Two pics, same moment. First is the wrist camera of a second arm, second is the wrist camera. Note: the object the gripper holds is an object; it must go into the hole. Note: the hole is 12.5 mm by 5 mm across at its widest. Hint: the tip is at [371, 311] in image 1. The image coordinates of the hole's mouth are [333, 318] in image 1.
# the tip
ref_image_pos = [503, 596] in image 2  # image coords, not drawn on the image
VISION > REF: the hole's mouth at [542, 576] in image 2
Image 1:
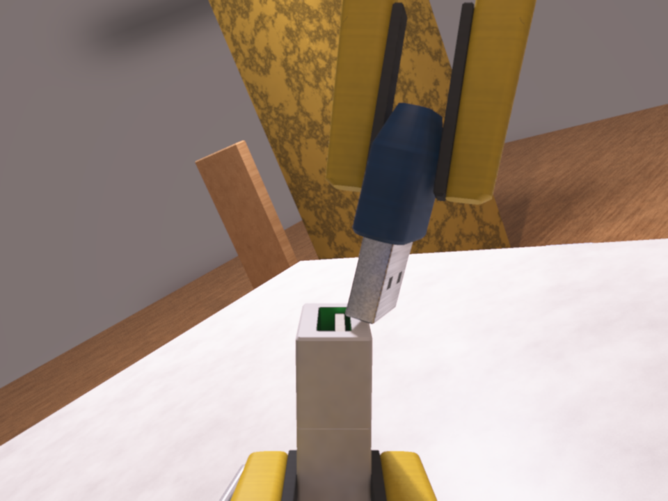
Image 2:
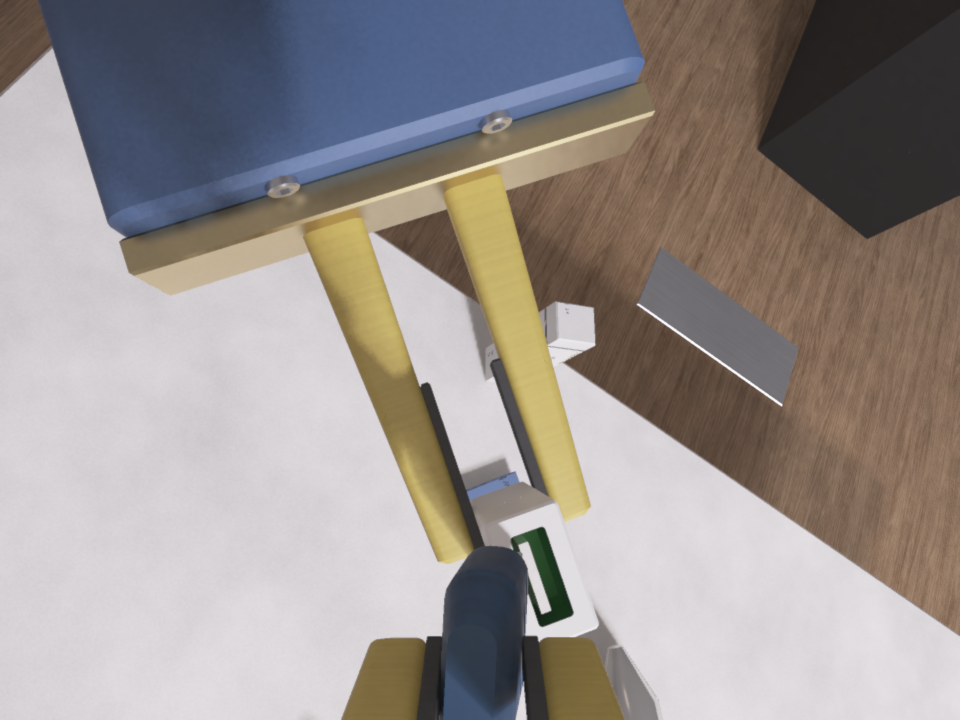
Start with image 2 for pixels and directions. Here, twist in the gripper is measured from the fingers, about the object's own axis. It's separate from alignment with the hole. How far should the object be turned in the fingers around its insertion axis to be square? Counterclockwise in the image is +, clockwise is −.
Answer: 3°

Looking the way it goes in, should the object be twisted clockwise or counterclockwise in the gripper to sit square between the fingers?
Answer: It should be twisted counterclockwise in the gripper.

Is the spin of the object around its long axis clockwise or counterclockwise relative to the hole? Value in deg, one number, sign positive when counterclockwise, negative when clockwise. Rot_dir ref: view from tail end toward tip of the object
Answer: -22

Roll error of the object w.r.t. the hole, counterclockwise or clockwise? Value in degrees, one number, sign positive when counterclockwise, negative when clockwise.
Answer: -22

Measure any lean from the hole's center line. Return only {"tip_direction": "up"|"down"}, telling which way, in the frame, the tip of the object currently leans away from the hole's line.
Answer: {"tip_direction": "up"}

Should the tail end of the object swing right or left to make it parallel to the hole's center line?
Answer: Right

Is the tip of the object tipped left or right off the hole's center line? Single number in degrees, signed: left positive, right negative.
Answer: -12

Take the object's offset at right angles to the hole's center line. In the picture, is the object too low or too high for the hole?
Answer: It's too low in the picture.
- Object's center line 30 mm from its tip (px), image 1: [421, 110]
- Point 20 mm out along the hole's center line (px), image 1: [333, 184]
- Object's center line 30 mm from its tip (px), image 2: [469, 685]
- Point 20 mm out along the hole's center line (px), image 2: [572, 615]
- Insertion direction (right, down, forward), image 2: [-0.08, 0.07, 0.99]
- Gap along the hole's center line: 0.9 mm
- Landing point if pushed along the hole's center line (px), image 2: [503, 595]
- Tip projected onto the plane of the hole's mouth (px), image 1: [371, 317]

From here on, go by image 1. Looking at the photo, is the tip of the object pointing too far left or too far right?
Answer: It's pointing too far left.

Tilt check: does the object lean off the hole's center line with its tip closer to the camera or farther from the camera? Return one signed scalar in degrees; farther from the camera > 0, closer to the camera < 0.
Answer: 1
